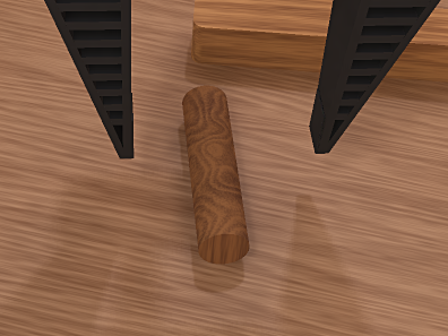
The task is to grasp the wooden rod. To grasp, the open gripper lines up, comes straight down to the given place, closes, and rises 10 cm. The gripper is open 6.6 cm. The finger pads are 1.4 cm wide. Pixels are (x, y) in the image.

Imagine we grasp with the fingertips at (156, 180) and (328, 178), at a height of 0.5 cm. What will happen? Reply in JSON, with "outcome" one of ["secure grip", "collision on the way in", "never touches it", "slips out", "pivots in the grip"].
{"outcome": "secure grip"}
